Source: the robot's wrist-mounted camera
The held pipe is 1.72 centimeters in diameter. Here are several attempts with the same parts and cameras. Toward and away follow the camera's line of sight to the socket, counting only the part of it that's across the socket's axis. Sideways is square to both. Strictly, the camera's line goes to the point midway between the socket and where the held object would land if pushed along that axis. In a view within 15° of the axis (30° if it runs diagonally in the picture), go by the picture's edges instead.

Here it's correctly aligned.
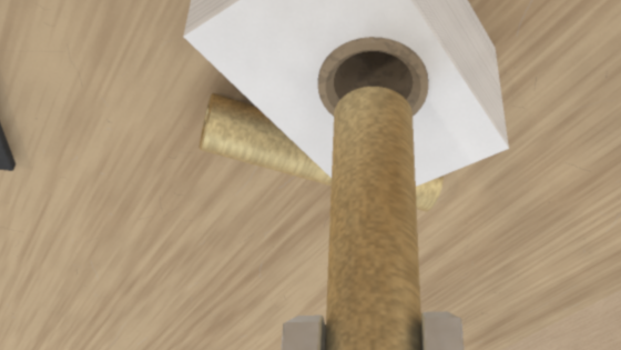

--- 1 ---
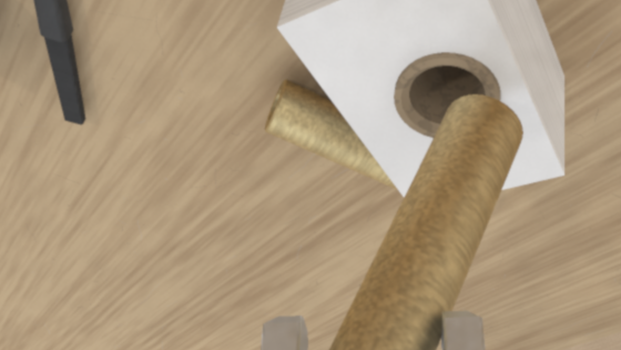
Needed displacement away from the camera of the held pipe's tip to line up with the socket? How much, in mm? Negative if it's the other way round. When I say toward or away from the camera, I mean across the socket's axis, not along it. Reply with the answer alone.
6.7

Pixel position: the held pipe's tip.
(483, 127)

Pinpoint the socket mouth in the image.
(446, 101)

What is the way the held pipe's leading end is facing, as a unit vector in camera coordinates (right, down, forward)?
[0.38, -0.81, 0.44]

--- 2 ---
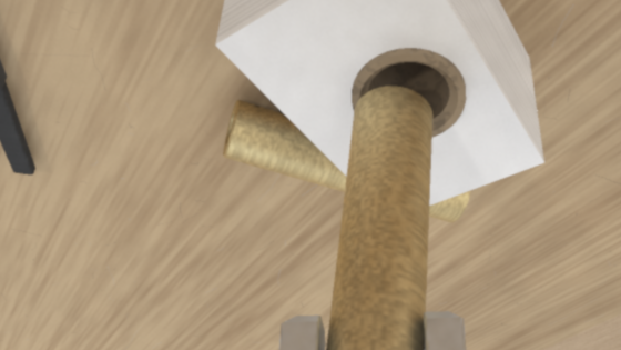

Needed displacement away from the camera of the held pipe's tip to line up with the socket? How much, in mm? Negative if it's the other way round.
-1.7

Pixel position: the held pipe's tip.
(393, 117)

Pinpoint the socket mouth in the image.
(408, 101)

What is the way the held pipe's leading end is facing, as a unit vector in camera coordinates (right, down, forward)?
[0.07, -0.87, 0.49]

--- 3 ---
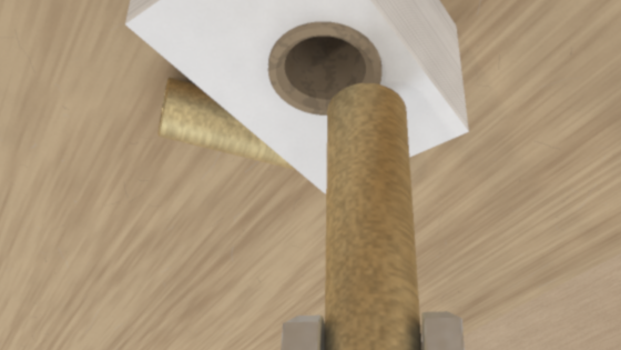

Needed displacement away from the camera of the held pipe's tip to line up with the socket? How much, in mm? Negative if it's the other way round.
-2.4

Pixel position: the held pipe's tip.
(367, 113)

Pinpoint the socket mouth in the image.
(325, 75)

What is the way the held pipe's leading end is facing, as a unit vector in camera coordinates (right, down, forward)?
[-0.03, -0.88, 0.47]

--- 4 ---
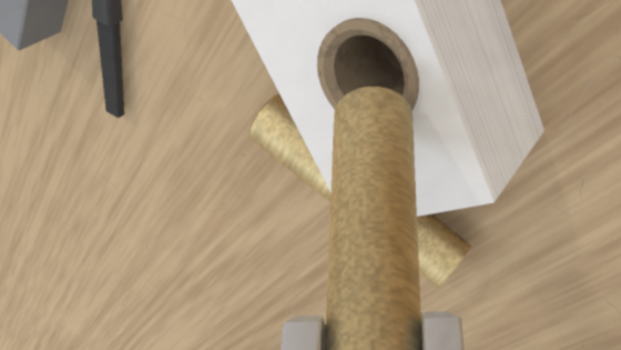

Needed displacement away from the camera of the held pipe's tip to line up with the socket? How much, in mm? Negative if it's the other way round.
0.0

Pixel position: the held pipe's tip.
(373, 117)

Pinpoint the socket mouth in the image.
(364, 79)

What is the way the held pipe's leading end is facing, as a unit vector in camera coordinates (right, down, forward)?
[0.00, -0.87, 0.49]
